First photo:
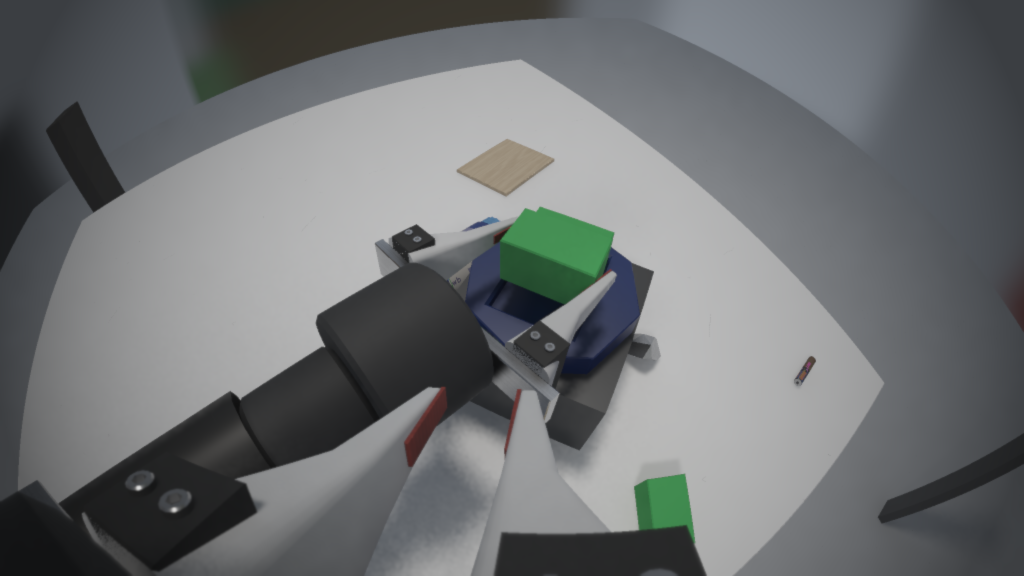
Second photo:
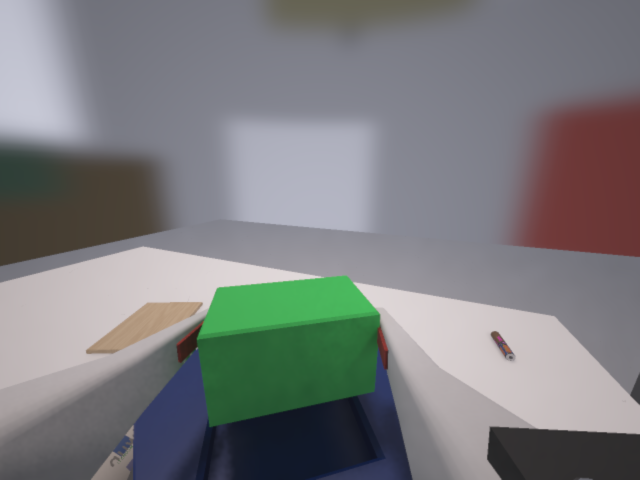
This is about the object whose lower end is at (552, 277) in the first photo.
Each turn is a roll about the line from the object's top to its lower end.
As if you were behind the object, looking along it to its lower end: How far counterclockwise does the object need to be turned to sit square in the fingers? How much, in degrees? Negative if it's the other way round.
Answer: -18
